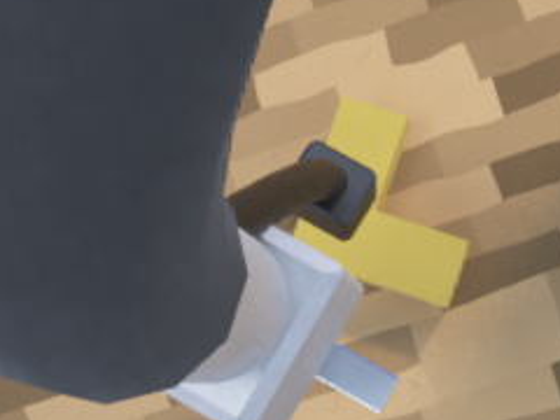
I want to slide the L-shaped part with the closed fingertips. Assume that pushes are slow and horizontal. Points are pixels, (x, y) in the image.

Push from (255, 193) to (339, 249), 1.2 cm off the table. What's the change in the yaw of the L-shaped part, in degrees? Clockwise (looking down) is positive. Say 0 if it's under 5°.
-26
